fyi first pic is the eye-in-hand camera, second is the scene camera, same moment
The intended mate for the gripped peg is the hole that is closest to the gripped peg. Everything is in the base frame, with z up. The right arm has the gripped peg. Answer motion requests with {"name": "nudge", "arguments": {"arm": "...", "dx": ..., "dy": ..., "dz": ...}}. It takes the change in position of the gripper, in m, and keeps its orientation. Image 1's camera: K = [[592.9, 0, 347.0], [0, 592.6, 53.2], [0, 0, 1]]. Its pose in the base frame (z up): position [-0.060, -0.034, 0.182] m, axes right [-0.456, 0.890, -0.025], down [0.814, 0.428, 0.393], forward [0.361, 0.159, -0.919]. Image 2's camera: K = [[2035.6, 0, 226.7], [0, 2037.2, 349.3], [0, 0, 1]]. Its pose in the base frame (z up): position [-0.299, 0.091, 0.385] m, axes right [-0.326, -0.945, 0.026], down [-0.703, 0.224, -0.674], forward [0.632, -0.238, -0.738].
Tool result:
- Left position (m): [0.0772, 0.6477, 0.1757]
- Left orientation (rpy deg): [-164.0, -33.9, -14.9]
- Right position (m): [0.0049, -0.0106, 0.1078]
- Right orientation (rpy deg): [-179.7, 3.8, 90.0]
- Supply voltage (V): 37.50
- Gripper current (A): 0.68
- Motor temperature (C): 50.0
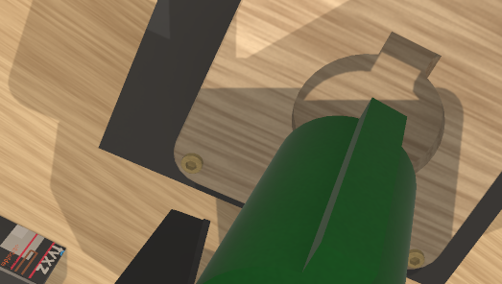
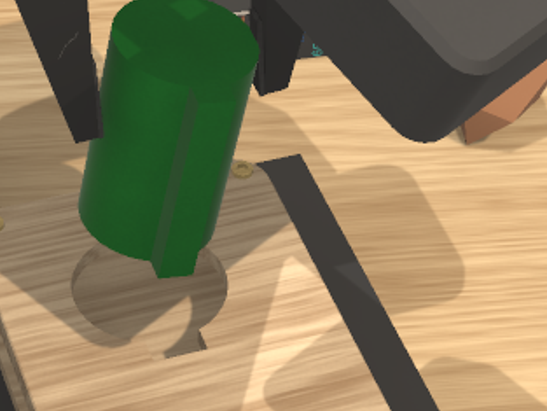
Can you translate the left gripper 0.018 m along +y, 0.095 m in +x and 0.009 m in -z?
{"name": "nudge", "arguments": {"arm": "left", "dx": 0.0950, "dy": 0.0180, "dz": -0.0090}}
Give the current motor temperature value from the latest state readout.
50.0 C
